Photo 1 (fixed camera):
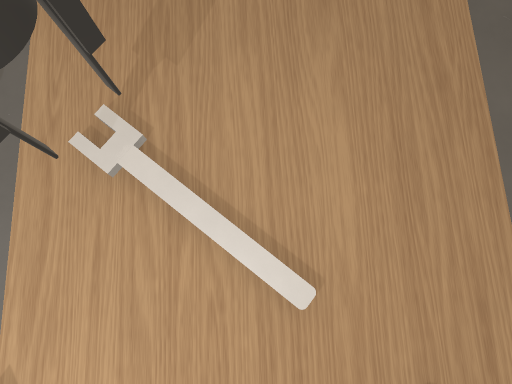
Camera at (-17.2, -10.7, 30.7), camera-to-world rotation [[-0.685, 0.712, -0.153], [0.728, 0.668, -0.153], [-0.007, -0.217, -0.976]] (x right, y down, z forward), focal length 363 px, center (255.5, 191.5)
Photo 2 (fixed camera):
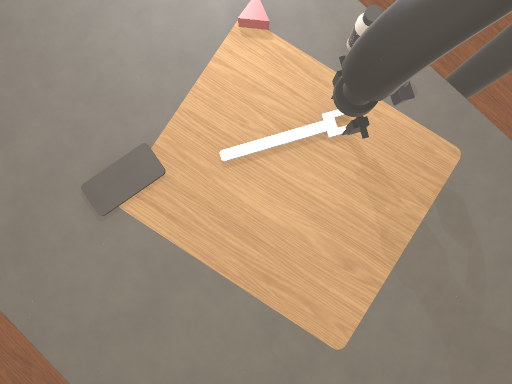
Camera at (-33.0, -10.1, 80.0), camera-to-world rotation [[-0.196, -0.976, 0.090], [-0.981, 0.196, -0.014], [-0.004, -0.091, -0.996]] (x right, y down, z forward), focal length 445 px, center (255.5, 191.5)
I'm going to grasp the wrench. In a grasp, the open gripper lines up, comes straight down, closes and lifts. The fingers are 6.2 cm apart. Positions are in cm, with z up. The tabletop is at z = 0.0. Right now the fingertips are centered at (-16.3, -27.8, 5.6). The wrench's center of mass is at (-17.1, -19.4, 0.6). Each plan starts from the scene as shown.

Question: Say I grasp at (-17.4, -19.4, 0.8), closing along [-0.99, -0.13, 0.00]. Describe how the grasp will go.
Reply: It's held firmly, and lifts cleanly.

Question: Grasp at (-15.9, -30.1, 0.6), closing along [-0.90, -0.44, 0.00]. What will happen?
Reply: It slips out of the fingers as they lift.

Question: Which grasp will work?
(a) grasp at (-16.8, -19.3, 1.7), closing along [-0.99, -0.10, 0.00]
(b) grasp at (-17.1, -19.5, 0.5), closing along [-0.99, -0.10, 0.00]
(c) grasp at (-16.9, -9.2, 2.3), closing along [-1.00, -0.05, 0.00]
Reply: (b)

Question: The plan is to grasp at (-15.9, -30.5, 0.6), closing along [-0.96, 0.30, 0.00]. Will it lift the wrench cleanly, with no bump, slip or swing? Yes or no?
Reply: No

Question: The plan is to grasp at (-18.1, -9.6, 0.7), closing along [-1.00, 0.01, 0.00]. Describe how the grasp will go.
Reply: It swings in the fingers, since they grip too far from its center of mass.

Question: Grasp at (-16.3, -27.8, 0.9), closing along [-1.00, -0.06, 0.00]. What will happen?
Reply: It swings in the fingers, since they grip too far from its center of mass.
